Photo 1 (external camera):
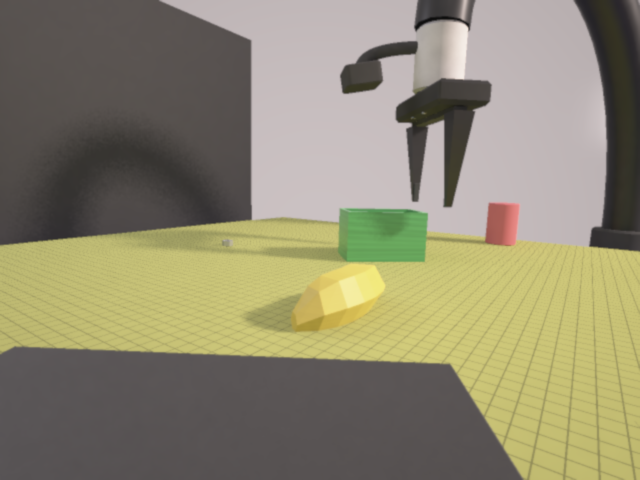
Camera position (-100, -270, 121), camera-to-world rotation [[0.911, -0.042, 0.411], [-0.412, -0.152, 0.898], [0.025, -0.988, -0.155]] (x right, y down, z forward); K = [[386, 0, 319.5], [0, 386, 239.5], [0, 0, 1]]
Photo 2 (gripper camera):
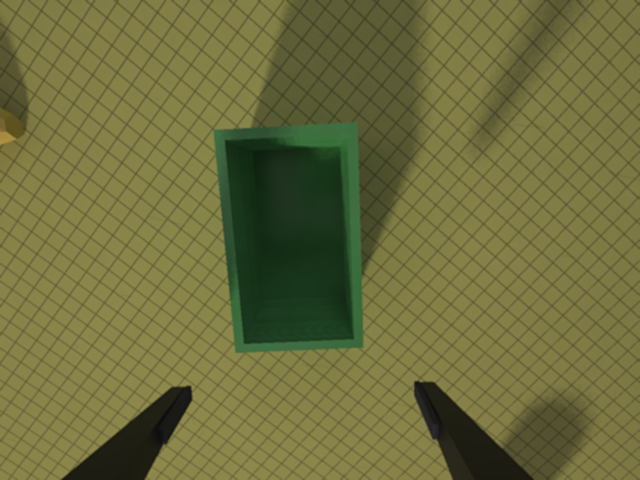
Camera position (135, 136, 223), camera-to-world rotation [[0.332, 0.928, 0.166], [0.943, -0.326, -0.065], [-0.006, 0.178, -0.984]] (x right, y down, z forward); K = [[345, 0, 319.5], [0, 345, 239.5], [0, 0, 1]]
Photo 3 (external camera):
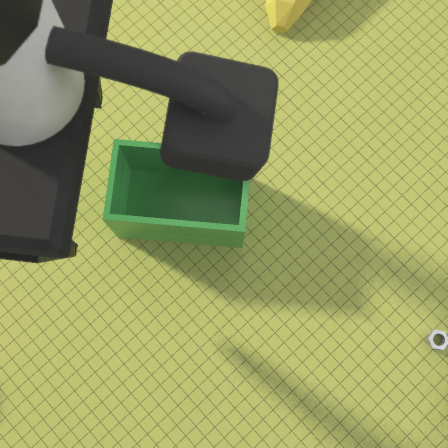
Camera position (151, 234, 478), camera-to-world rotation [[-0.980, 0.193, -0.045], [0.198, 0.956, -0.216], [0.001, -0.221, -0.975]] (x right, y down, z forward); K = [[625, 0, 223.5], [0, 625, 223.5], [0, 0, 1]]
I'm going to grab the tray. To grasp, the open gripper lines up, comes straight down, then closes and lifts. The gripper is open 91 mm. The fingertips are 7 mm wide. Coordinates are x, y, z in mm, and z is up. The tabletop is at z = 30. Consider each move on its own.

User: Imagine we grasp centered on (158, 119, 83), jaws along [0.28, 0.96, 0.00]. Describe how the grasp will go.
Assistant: It's held firmly, and lifts cleanly.

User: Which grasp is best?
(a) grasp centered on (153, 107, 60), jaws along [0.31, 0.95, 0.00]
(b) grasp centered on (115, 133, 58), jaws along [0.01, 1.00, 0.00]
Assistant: (a)

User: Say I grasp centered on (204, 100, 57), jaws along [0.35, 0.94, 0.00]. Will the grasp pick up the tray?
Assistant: No.
